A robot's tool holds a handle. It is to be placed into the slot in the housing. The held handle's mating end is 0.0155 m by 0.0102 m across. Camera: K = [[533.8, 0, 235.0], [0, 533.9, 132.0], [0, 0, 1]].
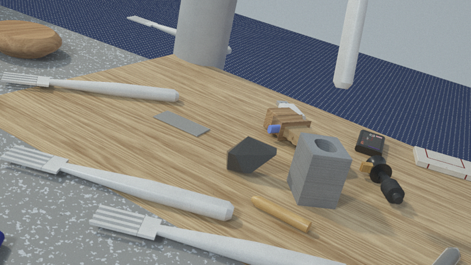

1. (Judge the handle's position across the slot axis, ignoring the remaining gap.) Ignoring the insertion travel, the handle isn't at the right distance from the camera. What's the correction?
Bring it closer to the camera.
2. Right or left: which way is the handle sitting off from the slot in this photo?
left
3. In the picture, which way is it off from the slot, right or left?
left
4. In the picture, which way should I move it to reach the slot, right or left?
right
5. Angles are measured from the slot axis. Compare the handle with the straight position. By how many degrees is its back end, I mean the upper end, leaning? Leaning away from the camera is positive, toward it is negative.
+16°
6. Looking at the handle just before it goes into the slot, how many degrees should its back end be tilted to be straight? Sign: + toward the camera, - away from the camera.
+16°
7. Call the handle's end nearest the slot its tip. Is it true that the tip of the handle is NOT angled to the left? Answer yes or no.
yes
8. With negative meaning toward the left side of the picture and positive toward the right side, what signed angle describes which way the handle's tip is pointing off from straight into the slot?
+7°
